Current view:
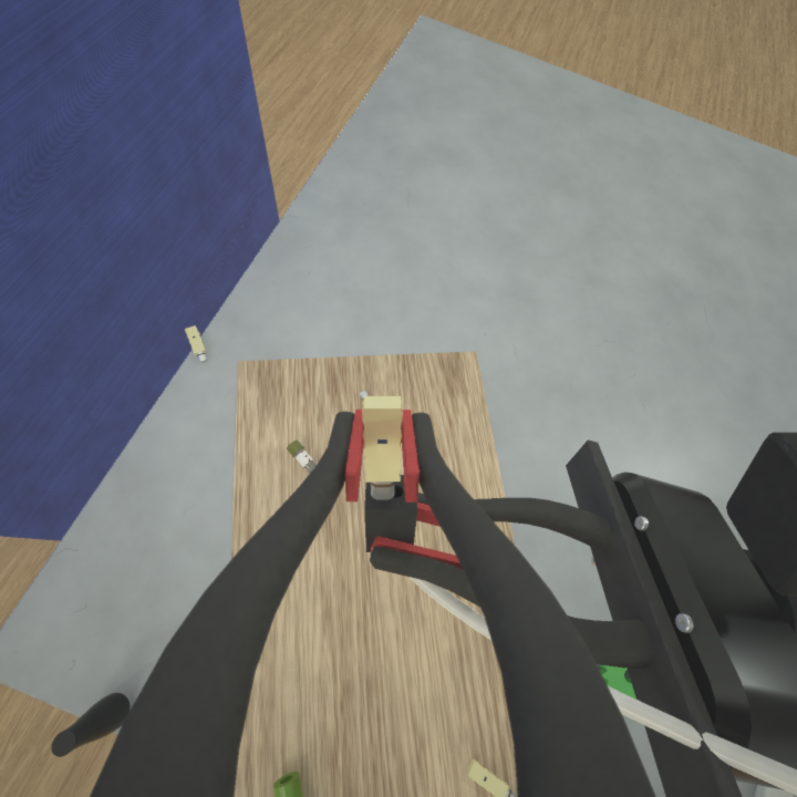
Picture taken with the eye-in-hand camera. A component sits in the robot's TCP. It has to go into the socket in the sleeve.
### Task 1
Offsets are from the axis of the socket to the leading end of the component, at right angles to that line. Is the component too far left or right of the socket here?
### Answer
left
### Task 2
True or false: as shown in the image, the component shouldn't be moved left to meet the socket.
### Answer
True
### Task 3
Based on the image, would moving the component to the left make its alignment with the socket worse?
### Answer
Yes
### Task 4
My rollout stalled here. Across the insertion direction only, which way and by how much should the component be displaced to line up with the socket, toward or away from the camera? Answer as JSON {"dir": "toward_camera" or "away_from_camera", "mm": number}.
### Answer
{"dir": "away_from_camera", "mm": 1.6}
